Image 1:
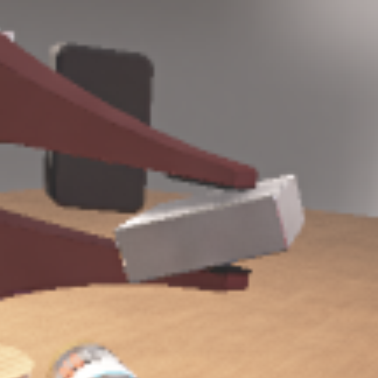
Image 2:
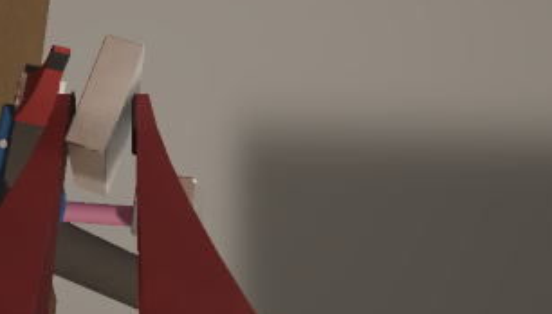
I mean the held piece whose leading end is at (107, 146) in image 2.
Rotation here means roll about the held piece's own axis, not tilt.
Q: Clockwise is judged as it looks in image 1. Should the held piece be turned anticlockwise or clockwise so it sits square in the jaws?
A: Clockwise

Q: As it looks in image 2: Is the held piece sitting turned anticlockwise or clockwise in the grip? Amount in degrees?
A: Clockwise, 19°
